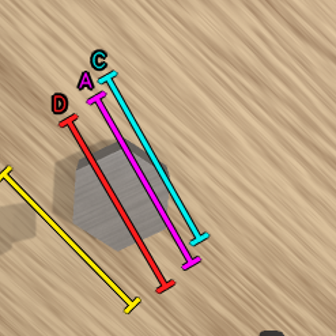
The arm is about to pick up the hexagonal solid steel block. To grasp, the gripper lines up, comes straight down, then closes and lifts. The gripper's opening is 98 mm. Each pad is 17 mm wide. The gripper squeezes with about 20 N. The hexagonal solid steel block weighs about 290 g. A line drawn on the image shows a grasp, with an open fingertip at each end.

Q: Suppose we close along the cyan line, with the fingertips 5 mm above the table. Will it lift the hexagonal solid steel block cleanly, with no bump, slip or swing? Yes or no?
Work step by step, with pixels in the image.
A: Open fingertips: [107, 77] and [199, 239]
Way in: clear.
The fingers overlap it by 15 mm from their tips.
They meet a corner or a slope.
That's too steep for friction to hold.
Answer: No
